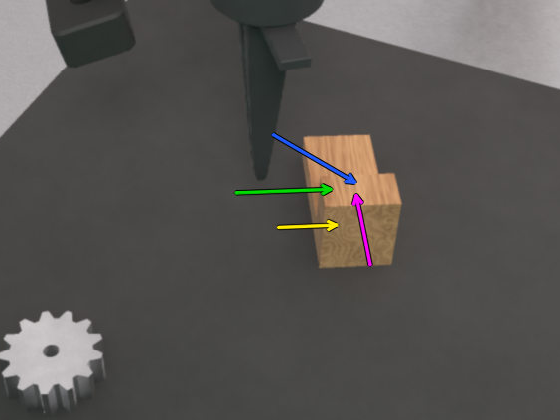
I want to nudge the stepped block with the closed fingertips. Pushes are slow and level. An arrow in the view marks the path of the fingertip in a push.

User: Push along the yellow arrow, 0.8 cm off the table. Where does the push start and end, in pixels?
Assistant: From (278, 227) to (336, 225)

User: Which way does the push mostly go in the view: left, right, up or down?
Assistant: right

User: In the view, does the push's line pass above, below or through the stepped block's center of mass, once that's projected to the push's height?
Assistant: Below it

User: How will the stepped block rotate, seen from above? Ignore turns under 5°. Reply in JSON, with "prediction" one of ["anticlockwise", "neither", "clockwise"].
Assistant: {"prediction": "anticlockwise"}
